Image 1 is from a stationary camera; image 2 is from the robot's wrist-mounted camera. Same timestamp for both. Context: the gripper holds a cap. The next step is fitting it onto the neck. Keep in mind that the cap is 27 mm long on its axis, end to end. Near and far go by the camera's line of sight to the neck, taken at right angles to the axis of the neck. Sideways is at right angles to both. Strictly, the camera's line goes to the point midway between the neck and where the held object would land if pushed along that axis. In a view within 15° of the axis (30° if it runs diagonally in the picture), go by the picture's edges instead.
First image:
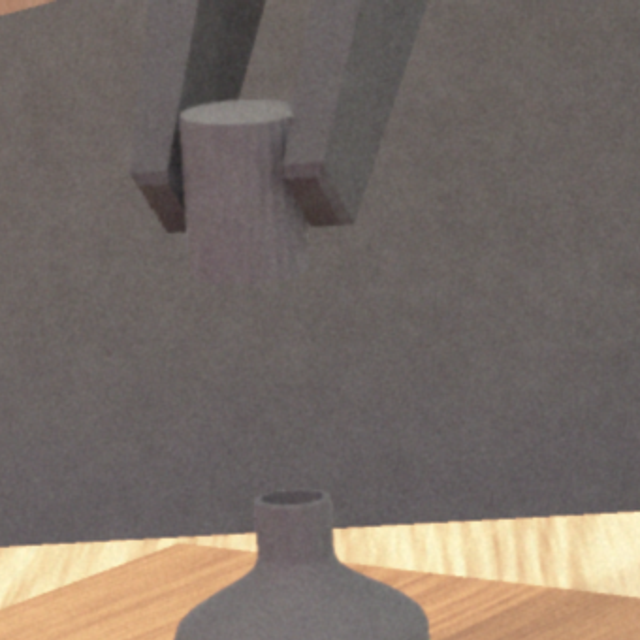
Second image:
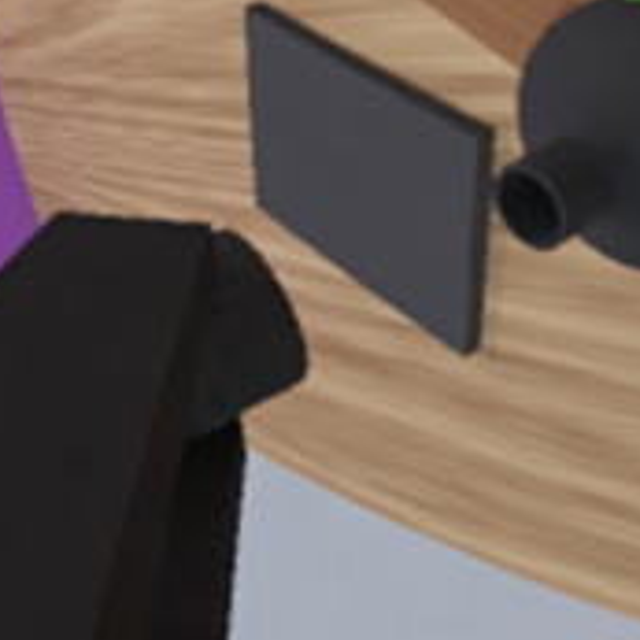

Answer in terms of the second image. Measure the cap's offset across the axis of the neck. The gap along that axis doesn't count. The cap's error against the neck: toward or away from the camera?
Away
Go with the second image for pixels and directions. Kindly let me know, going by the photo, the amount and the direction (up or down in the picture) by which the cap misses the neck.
Up, 5.8 mm
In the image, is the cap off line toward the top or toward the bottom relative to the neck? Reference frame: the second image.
Toward the top
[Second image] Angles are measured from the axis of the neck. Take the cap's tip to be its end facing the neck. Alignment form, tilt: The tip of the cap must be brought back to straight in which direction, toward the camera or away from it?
The tip must be brought back 5.5° away from the camera.
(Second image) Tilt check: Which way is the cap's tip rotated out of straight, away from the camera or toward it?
The tip is rotated 5.5° toward the camera.
